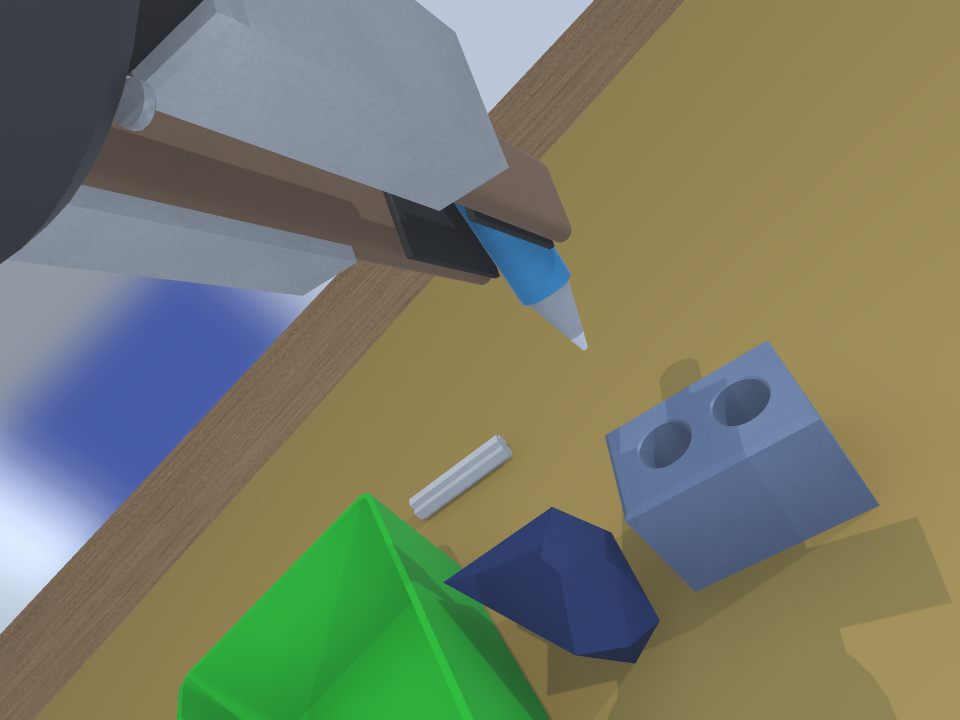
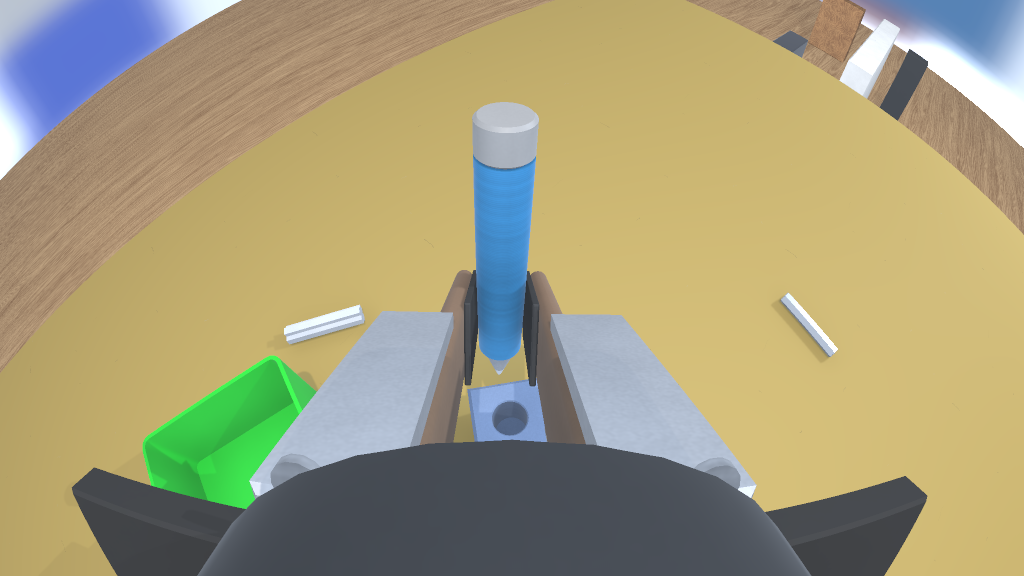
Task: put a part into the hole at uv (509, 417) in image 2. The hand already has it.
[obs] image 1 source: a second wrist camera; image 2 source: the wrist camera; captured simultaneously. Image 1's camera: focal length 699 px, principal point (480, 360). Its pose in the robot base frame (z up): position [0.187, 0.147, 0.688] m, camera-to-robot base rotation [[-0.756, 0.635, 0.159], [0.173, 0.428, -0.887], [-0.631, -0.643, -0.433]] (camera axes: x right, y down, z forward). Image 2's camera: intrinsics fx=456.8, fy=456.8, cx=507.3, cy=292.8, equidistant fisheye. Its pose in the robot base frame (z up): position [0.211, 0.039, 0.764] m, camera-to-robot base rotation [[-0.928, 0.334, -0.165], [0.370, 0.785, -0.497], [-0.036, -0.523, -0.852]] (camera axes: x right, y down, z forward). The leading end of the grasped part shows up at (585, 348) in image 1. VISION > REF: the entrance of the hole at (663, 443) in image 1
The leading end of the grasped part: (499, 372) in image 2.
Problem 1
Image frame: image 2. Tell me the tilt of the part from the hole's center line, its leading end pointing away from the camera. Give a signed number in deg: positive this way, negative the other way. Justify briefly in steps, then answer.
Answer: If it were straight, the part would be seen about 22° from end-on
It's seen about 31° from end-on
Its top leans 31 - 22 = 9° away from the camera, so its leading end points toward the camera
So: -9
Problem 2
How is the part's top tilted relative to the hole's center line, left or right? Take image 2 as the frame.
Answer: right
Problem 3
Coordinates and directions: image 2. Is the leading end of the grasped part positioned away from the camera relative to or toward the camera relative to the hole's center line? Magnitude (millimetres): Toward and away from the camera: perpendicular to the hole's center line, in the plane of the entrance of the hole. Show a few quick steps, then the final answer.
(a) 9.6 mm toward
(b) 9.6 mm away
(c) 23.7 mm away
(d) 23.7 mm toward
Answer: Image 2: leading end at (499, 372), hole at (509, 417)
Image 1: leading end at (585, 348), hole at (663, 443)
Let g be the gap along the axis, d the offset away from image 2's camera, and s the offset to the right in image 2
s ≈ -2.0 mm
In image 2 it looks 19.7 mm out along the axis: 0.28 g + 0.96 d + 0.02 s = 19.7
In image 1 it looks 34.9 mm out along the axis: 0.76 g + 0.62 d - 0.19 s = 34.9
Solving: g = 37.6 mm, d = 9.6 mm
So: b
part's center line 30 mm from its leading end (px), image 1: (531, 265)
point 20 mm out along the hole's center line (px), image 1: (628, 402)
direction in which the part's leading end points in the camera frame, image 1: [0.55, 0.77, 0.32]
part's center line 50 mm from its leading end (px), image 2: (500, 295)
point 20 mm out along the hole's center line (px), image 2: (508, 405)
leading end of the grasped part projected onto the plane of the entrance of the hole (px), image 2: (503, 400)
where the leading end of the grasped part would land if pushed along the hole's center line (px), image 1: (652, 425)
